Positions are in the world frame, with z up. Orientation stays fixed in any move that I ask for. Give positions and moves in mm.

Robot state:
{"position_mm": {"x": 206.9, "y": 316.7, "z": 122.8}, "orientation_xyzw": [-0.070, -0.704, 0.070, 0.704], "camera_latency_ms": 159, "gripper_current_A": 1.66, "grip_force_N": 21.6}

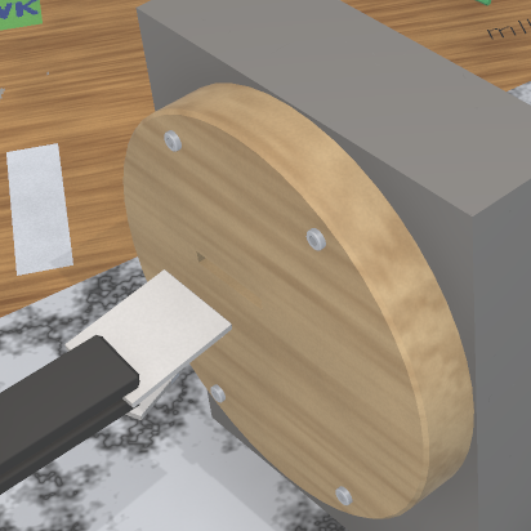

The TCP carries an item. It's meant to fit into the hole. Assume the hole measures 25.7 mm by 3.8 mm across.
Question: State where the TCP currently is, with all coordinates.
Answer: {"x": 206.9, "y": 316.7, "z": 122.8}
